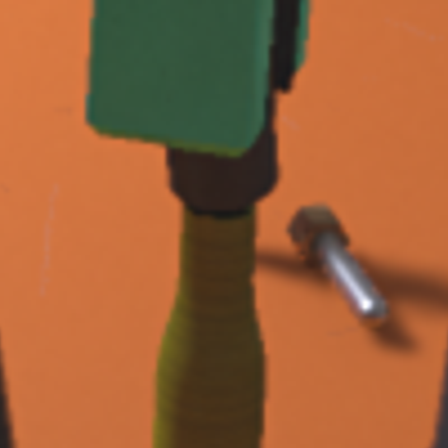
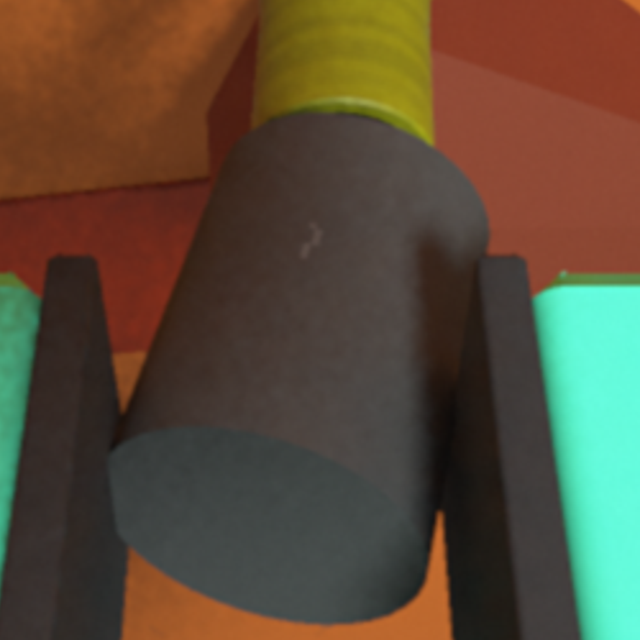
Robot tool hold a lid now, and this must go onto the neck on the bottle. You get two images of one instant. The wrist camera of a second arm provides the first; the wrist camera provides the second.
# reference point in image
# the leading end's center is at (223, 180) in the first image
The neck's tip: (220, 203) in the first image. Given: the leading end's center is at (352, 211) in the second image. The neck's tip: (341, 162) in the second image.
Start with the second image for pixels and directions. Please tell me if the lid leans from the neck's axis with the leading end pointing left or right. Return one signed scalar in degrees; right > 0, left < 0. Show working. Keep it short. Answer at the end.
Leading end at (352, 211)
20 mm back along its center line: (263, 520)
If it were straight, that would be at (348, 547)
The difference has a component of 85.0 px left
At about 20.97 px/mm, that's 85.0 / 20.97 = 4.1 mm
Its back end leans asin(4.1 / 20) = 12° that way, so its leading end points right
Answer: 12
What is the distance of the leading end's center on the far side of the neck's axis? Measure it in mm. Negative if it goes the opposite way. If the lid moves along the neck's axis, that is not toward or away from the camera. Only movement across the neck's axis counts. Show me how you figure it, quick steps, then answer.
The second image: leading end at (352, 211), neck at (341, 162)
The first image: leading end at (223, 180), neck at (220, 203)
Let g be the gap along the axis, d the offset away from the second image's camera, and s the offset to the right in the second image
s ≈ 0.7 mm
In the second image it looks 2.8 mm out along the axis: 0.77 g + 0.63 d = 2.8
In the first image it looks 0.4 mm across the axis (right is positive): 0.98 d + 0.19 s = 0.4
Solving: g = 3.4 mm, d = 0.3 mm
Answer: 0.3
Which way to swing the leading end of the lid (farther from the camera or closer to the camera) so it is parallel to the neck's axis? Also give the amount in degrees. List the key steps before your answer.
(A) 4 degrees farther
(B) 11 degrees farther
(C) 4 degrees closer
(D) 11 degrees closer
If it were straight, the lid would be seen about 53° from end-on
It's seen about 49° from end-on
Its back end leans 53 - 49 = 4° closer to the camera, so its leading end points farther from the camera
Answer: C
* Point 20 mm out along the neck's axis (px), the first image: (226, 73)
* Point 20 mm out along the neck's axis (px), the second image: (335, 477)
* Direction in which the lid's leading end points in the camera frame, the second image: [0.25, -0.61, 0.76]
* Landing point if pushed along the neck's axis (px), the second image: (352, 165)
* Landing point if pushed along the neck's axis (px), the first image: (222, 201)
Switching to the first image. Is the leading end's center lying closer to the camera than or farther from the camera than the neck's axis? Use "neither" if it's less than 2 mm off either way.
neither
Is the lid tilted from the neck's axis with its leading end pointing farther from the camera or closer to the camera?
Farther
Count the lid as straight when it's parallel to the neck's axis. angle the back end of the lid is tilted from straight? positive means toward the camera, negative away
+11°
